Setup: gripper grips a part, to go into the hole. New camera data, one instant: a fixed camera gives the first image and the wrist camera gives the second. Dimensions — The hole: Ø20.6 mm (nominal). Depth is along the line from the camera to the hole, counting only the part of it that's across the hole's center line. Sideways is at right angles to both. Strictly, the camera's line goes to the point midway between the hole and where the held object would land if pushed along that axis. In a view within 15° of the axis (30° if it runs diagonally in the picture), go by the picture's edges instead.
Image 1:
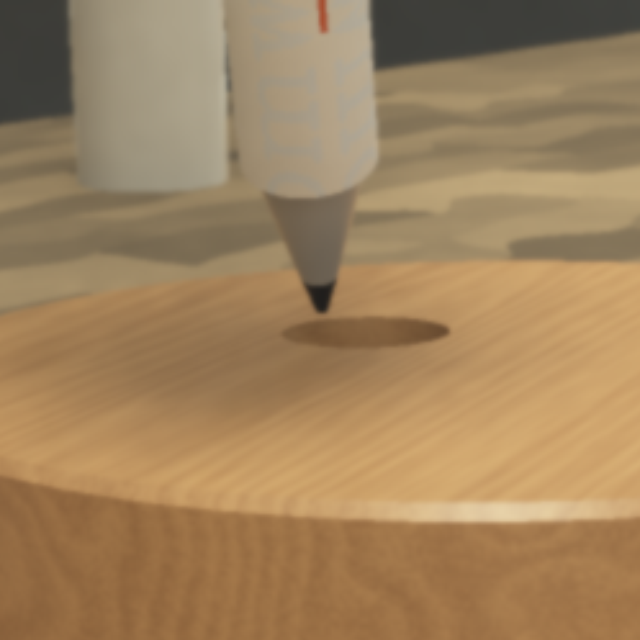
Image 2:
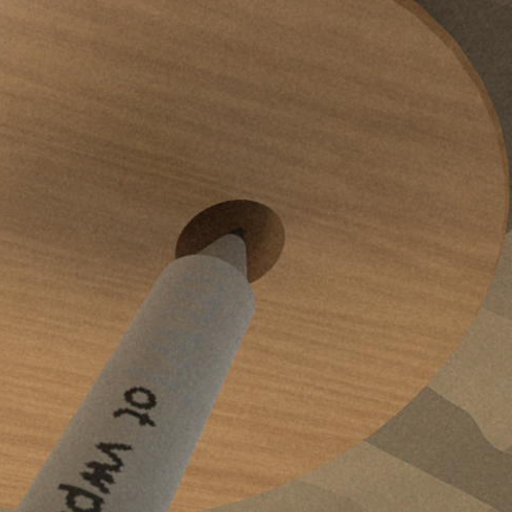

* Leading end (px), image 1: [322, 310]
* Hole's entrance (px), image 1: [365, 331]
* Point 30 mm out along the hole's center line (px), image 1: [361, 80]
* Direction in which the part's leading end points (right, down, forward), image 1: [0.06, 0.71, 0.70]
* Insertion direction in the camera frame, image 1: [0.02, 0.96, 0.29]
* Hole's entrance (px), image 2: [229, 247]
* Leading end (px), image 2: [239, 230]
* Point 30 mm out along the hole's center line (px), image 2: [273, 352]
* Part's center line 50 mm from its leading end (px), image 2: [147, 407]
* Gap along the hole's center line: 2.6 mm
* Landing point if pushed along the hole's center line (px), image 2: [236, 223]
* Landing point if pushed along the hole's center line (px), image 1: [322, 331]
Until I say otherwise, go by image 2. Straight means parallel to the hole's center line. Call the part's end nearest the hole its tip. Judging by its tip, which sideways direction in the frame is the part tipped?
Right
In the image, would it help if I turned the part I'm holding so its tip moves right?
No
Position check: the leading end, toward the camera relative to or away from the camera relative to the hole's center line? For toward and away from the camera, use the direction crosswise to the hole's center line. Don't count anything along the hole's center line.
Toward
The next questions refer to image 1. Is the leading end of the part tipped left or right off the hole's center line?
Right
